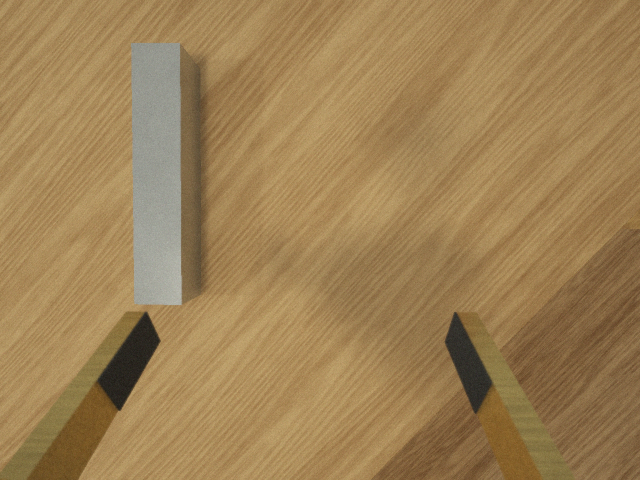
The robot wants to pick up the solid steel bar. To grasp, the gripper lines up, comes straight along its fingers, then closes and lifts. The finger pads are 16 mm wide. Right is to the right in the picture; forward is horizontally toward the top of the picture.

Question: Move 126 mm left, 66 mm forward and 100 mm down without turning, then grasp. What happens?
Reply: It's held firmly, and lifts cleanly.

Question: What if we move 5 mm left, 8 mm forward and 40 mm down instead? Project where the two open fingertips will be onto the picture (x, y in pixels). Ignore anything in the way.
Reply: (190, 283) and (403, 283)
